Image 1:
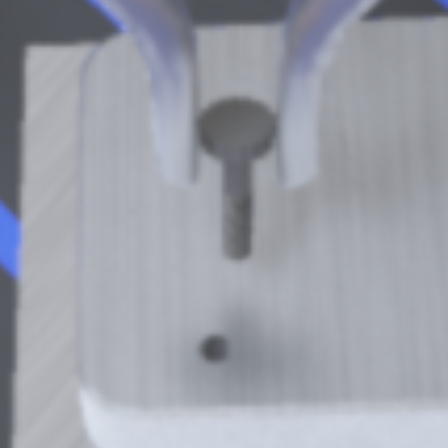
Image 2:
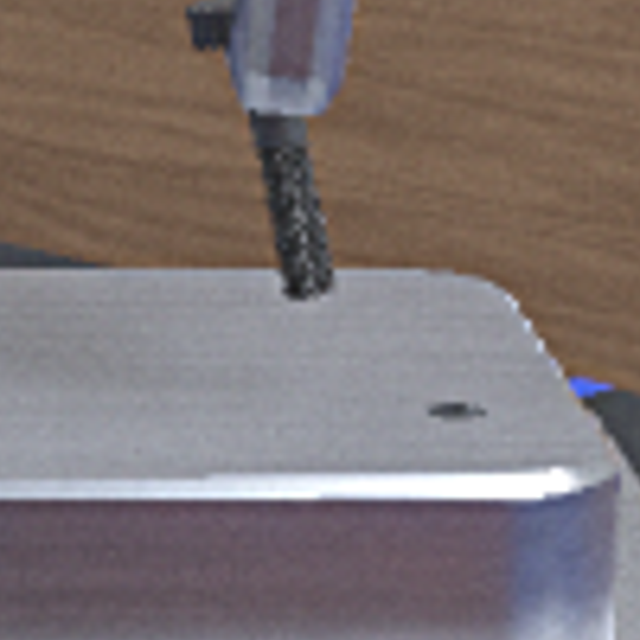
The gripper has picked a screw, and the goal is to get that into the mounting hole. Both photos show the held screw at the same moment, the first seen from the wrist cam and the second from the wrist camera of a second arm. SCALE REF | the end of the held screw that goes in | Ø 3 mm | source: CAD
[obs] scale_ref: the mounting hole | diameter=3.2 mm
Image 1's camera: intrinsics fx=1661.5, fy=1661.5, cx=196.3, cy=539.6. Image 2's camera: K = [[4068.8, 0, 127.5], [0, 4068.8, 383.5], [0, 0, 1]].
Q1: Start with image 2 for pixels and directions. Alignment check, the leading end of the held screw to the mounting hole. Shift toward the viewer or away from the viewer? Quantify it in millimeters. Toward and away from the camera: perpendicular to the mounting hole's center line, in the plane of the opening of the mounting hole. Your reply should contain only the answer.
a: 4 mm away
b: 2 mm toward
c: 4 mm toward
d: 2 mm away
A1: b

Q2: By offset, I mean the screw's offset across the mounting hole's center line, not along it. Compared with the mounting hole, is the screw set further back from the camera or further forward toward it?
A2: Further back
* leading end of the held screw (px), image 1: [237, 251]
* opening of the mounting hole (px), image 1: [215, 348]
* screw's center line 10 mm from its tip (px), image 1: [237, 173]
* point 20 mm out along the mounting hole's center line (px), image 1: [208, 230]
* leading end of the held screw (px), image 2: [311, 292]
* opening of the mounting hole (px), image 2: [455, 411]
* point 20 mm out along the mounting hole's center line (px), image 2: [465, 35]
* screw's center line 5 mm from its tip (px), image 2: [293, 201]
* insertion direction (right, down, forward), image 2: [-0.01, 0.97, 0.23]
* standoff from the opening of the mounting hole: 6 mm
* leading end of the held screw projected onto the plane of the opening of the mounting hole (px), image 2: [309, 400]
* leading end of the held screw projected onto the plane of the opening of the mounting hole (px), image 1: [238, 285]

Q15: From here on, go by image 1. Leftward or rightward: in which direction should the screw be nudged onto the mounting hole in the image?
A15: Leftward

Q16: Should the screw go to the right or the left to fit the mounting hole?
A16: It should go to the left.
